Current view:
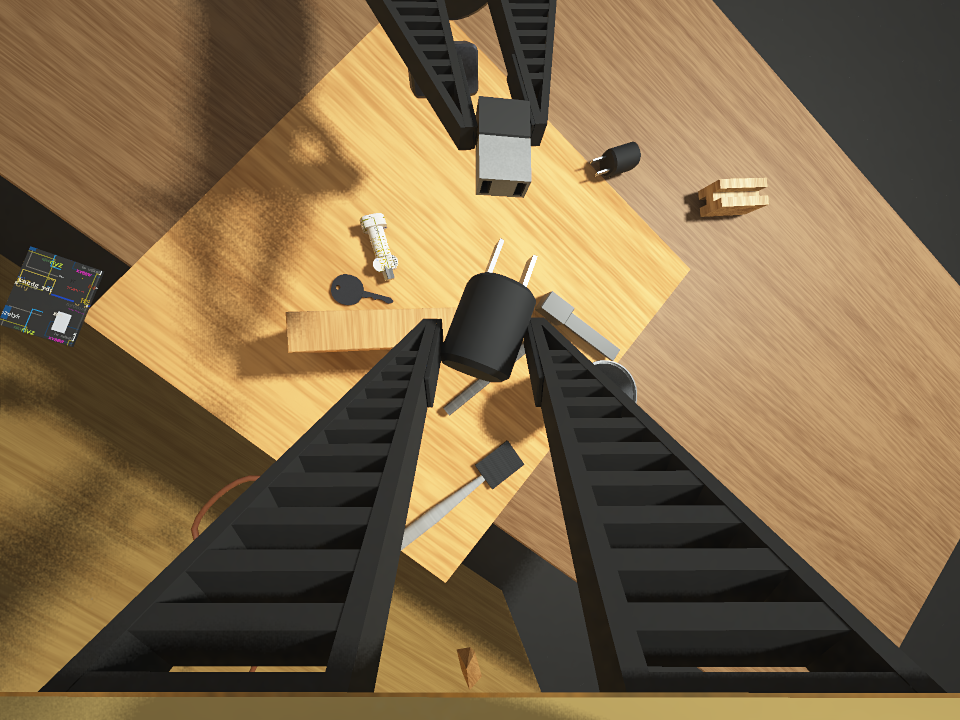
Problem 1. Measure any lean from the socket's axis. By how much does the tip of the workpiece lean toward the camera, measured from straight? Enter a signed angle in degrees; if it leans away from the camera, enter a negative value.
-6.3°

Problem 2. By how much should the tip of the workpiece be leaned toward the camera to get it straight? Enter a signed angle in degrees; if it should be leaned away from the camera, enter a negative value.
6.3°

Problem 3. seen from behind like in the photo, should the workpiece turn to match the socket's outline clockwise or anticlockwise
anticlockwise

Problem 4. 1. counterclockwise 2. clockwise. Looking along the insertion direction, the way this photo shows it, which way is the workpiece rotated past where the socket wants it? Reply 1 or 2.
2

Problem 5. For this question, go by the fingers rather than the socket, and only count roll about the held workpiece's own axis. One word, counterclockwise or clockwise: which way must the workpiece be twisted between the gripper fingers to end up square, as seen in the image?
counterclockwise

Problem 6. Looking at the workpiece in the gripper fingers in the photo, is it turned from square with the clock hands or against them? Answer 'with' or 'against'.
with

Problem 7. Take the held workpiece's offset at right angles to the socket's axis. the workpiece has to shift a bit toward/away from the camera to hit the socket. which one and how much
away, 4.8 mm

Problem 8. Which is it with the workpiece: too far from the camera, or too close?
Too close to the camera, 4.8 mm.

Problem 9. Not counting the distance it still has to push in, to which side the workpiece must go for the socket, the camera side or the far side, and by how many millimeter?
To the far side, 4.8 mm.

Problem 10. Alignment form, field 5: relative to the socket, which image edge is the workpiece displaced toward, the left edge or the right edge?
Right edge

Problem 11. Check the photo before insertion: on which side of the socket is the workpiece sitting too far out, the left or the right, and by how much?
The right, 4.4 mm

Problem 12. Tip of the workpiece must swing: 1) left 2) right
1

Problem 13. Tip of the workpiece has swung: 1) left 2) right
2

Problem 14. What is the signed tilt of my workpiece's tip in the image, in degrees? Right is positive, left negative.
20.0°
